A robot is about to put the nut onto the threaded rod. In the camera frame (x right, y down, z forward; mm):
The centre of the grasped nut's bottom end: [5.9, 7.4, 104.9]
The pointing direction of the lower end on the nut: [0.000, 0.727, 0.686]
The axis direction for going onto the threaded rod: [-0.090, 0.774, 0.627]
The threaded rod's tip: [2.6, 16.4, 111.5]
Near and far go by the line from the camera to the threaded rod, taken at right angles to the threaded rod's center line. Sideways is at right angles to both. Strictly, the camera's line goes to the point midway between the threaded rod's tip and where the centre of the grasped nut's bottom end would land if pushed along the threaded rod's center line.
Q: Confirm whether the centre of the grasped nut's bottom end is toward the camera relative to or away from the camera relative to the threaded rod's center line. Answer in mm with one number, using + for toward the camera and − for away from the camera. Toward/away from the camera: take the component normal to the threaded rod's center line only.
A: -1
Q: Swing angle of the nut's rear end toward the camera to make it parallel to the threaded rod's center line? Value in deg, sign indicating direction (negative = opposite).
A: -5
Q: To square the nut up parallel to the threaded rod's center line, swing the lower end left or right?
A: Left
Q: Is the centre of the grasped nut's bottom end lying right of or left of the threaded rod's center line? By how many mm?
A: Right, 2 mm
